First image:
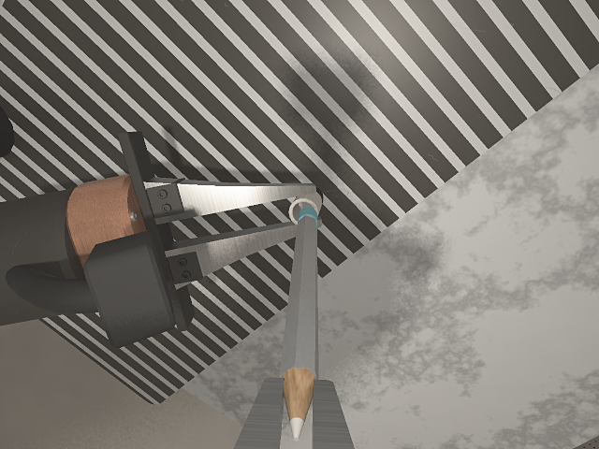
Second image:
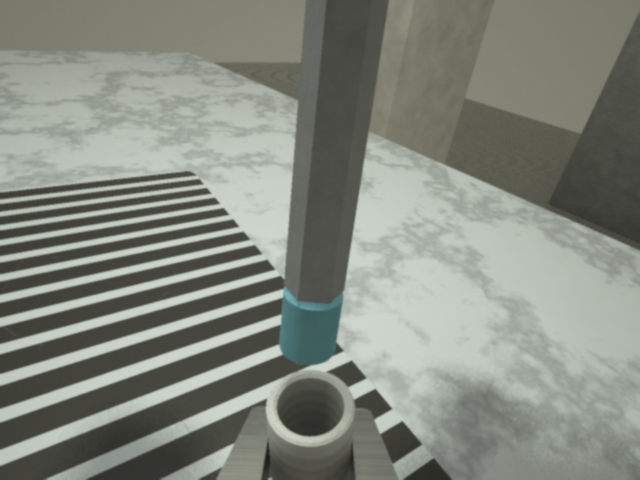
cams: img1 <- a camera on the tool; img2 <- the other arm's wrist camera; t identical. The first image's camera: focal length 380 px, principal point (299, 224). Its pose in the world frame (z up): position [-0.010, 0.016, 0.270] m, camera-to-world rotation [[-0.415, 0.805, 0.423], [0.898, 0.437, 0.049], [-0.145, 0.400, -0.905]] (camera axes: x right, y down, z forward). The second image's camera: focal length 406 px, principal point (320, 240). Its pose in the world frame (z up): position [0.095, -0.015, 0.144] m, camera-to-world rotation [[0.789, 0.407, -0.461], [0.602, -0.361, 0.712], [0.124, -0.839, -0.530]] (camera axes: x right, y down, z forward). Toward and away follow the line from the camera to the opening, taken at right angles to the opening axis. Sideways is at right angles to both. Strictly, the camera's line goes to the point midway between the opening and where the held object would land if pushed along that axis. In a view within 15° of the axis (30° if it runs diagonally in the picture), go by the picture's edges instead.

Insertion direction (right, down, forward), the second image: [-0.02, 0.86, 0.51]
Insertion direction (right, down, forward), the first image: [0.14, -0.30, 0.94]
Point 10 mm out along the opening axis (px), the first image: (300, 218)
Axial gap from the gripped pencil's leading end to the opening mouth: 0.009 m

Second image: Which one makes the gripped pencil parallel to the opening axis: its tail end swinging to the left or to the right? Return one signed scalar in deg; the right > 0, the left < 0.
-5
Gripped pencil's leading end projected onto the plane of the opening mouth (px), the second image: (306, 385)
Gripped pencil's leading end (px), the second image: (306, 349)
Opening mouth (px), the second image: (310, 403)
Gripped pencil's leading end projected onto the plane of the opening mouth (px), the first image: (310, 210)

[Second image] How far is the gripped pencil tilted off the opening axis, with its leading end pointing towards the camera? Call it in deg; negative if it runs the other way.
5
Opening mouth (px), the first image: (303, 213)
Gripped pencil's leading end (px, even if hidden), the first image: (307, 215)
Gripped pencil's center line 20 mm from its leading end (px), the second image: (318, 249)
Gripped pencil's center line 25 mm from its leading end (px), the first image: (306, 234)

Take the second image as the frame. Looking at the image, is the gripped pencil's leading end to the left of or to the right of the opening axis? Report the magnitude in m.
0.001 m left

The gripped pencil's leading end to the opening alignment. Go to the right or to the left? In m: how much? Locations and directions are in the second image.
0.001 m right

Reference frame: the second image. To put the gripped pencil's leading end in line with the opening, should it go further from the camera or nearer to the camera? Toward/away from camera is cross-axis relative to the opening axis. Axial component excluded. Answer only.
Nearer
